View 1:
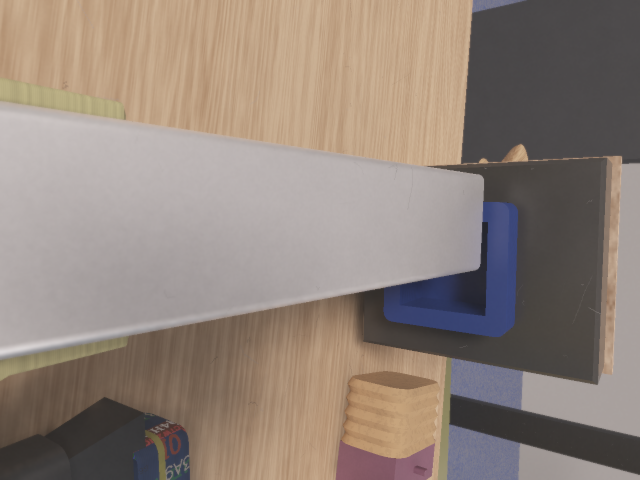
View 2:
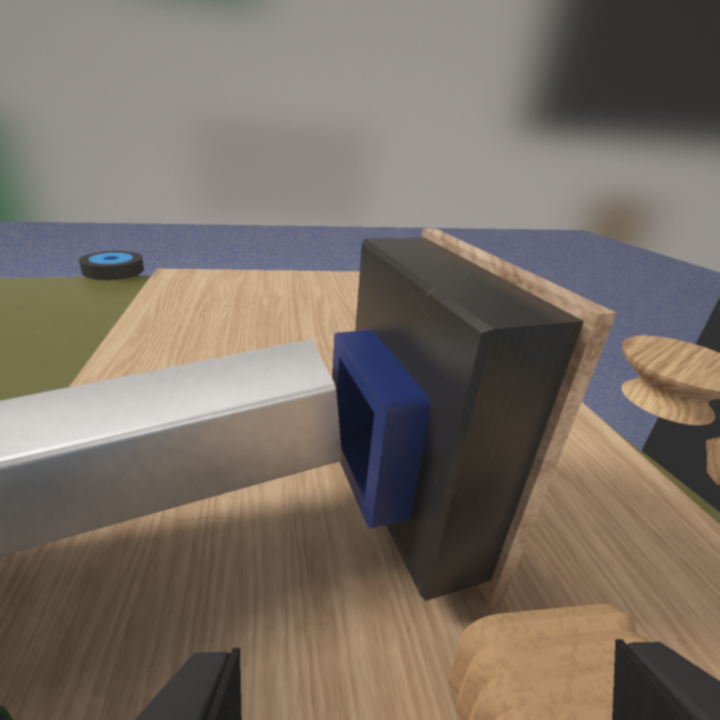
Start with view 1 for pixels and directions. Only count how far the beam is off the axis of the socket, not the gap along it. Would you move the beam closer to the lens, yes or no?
No
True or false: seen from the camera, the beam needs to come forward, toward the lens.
False
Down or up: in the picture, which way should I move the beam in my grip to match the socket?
down
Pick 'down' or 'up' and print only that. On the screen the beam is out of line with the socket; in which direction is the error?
up
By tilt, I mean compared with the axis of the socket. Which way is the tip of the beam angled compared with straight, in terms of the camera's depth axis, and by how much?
Toward the camera, 7°
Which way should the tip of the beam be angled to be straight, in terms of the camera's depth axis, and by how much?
Away from the camera, 7°
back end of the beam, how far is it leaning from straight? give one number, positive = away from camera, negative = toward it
+7°
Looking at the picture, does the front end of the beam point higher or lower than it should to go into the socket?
lower
